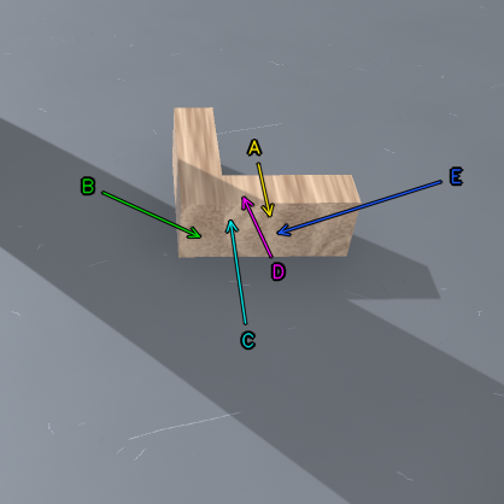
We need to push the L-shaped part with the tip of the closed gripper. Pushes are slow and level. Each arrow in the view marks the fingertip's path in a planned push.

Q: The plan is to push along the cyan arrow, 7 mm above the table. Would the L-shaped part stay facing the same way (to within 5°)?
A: Yes.

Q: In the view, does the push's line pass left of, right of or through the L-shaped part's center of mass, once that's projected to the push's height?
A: Through it

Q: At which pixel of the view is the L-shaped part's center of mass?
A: [233, 194]

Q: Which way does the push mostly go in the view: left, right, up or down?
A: up

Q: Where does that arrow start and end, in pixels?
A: From [245, 323] to [230, 221]
